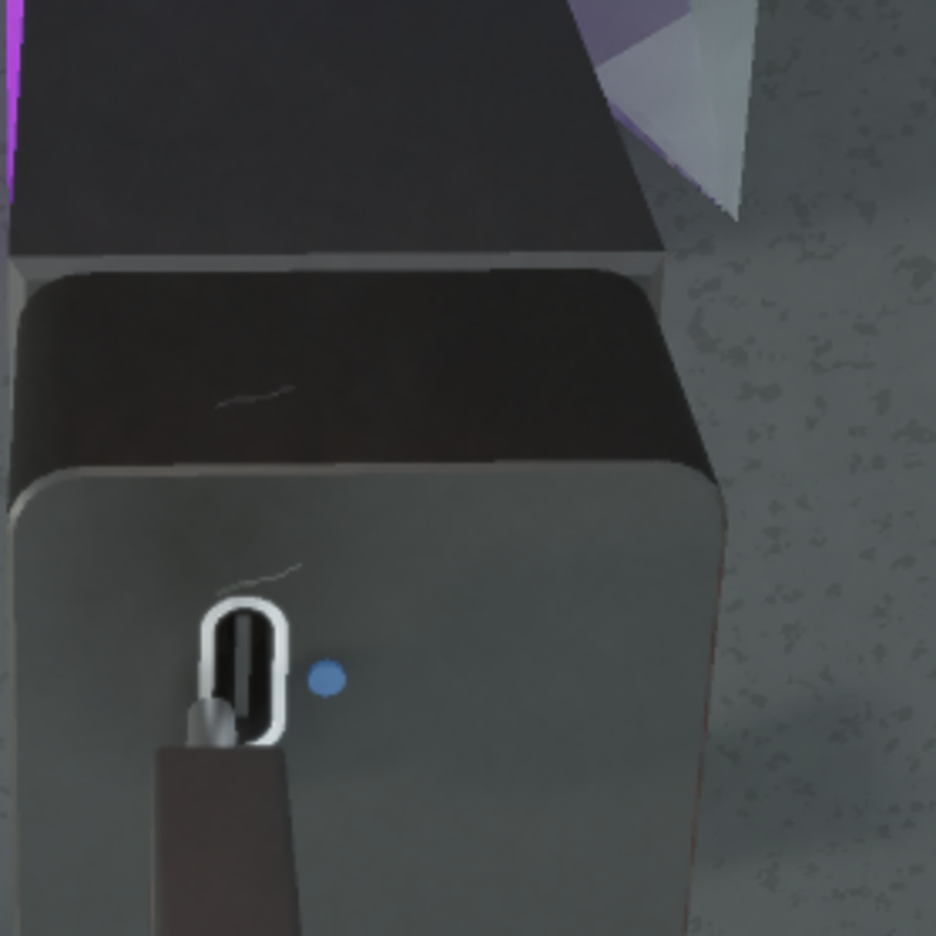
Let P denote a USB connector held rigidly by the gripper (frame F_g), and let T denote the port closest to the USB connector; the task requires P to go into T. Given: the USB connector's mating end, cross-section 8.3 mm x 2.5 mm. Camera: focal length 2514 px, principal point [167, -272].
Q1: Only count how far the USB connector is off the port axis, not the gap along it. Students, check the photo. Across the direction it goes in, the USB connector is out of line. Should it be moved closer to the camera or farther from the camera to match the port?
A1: Closer

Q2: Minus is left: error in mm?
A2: -2.0 mm

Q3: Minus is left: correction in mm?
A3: 2.0 mm

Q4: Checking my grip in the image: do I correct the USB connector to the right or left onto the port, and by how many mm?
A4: Right, 2.0 mm
